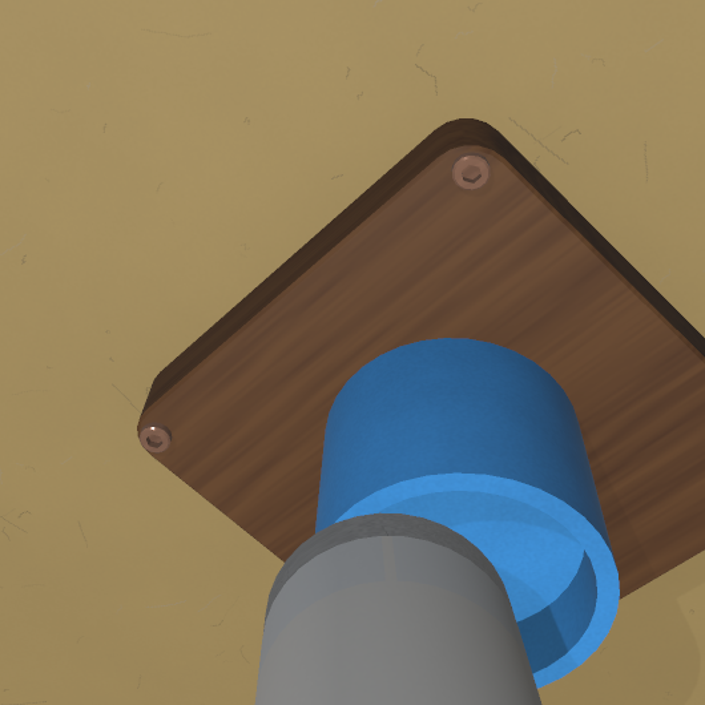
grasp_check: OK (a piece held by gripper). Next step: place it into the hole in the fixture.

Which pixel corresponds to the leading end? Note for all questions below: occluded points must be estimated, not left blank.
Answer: [387, 619]
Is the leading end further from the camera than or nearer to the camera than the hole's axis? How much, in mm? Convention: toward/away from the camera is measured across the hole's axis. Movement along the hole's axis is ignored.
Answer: nearer, 5 mm
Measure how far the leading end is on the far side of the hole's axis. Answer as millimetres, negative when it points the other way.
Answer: -5
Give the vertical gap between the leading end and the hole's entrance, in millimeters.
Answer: 11 mm
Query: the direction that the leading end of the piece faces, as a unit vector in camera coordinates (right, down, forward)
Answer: [0.07, -0.20, 0.98]
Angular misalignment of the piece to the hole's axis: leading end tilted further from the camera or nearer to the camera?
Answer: further
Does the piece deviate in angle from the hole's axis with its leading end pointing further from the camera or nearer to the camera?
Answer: further
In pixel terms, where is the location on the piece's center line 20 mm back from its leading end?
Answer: [395, 701]
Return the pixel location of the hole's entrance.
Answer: [461, 593]
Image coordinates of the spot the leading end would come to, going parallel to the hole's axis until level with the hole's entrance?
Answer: [387, 570]
